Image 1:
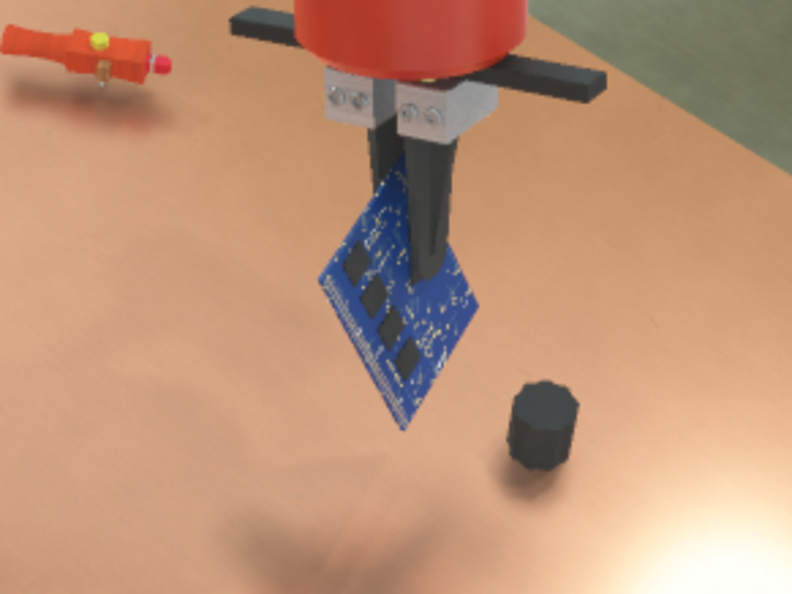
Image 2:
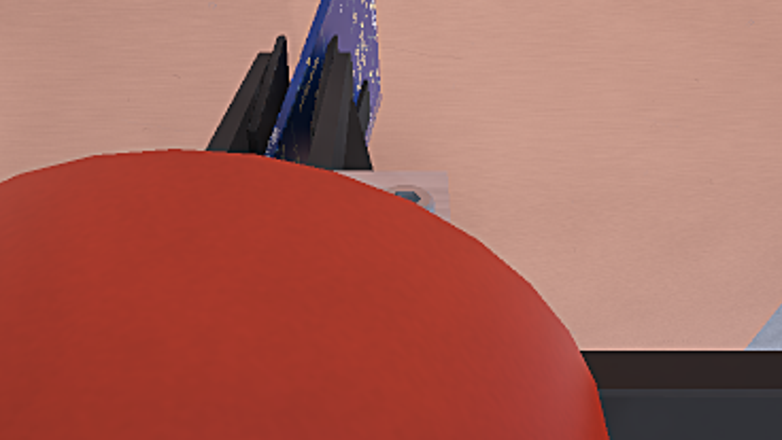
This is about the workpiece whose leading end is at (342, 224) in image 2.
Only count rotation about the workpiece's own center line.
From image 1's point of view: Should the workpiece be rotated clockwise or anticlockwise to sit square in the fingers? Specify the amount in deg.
clockwise, 11.1°
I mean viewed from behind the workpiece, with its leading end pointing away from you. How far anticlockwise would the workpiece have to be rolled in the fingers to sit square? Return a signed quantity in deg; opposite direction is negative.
+11.1
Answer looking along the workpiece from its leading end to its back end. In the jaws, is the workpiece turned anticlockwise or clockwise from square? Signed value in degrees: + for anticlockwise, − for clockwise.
+11.1
